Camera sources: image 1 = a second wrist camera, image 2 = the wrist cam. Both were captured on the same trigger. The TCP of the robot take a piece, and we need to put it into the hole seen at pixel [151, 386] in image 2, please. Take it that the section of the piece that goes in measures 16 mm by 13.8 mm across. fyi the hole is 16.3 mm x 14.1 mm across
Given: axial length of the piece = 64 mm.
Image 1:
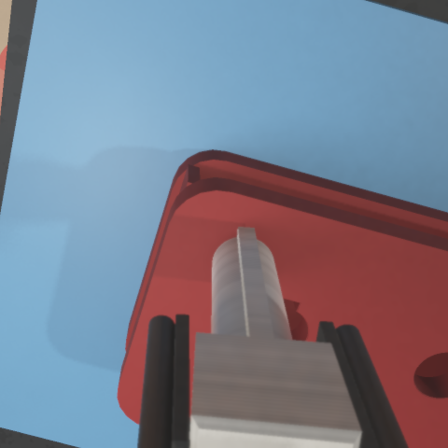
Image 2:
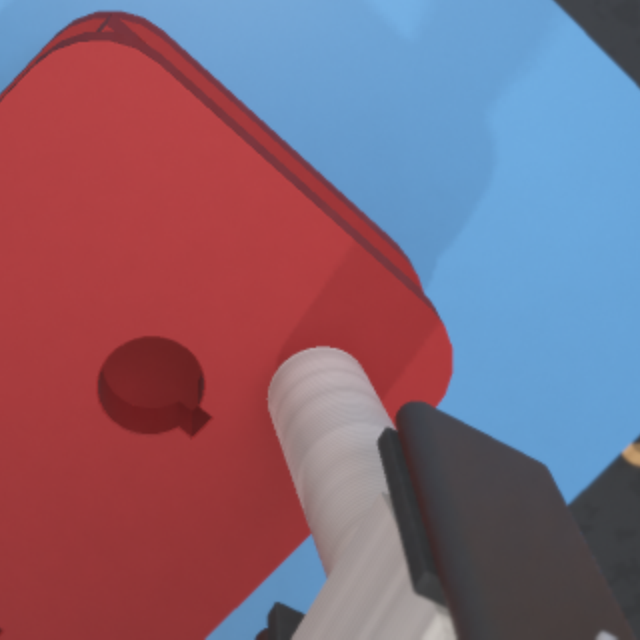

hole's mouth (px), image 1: (278, 332)
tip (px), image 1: (242, 264)
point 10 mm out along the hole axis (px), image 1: (284, 359)
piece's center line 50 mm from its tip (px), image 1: (259, 415)
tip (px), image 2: (318, 394)
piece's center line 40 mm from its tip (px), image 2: (398, 576)
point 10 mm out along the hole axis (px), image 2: (148, 422)
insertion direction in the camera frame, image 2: [-0.11, -0.21, 0.97]
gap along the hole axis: 2.7 mm
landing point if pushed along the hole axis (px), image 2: (316, 385)
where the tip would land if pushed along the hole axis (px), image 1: (242, 258)
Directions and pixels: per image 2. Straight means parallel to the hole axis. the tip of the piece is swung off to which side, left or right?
left
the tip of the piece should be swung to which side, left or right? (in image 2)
right
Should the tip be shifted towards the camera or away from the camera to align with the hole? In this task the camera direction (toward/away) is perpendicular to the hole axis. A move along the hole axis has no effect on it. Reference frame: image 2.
towards
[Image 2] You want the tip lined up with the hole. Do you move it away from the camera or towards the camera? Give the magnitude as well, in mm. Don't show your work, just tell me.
towards, 2.4 mm
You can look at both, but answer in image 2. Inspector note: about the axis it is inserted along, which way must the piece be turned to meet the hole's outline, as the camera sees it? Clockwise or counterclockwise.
clockwise
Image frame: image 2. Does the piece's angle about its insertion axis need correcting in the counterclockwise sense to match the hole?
No.
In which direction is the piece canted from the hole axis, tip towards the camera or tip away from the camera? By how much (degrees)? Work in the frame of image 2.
towards, 1.1°
